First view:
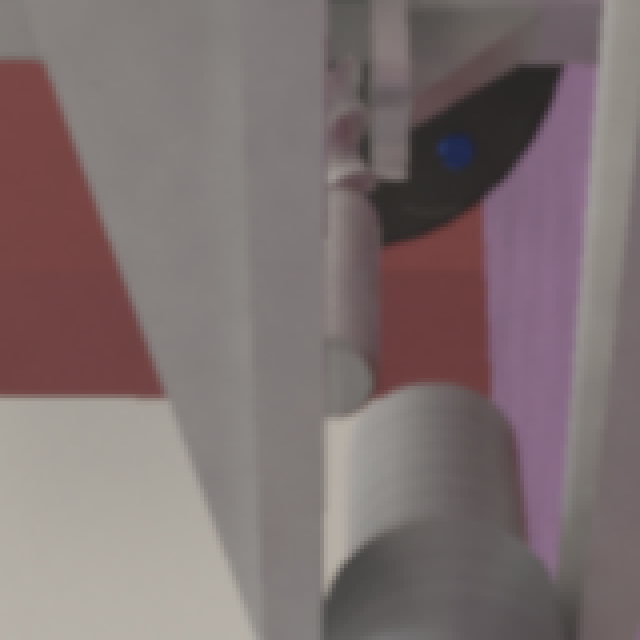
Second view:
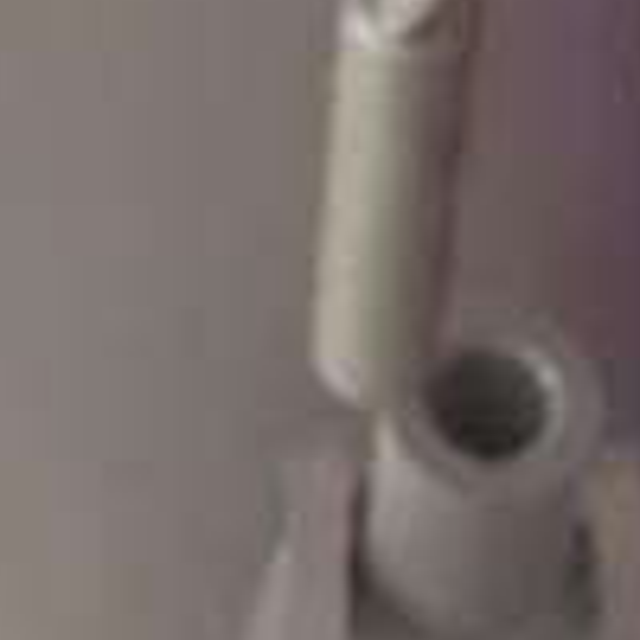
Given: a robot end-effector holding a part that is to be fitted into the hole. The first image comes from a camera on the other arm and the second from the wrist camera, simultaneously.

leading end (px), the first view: (335, 382)
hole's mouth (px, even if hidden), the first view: (432, 459)
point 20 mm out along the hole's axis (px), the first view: (425, 332)
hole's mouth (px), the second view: (492, 398)
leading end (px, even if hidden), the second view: (375, 359)
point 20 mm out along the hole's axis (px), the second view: (522, 225)
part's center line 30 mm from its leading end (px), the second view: (410, 34)
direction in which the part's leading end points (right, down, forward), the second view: [-0.03, 0.73, 0.68]
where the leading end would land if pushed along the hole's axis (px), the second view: (368, 423)
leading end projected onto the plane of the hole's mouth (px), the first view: (334, 435)
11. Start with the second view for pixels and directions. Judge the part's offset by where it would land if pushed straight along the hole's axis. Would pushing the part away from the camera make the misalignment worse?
No
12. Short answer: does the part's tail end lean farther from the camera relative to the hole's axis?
yes
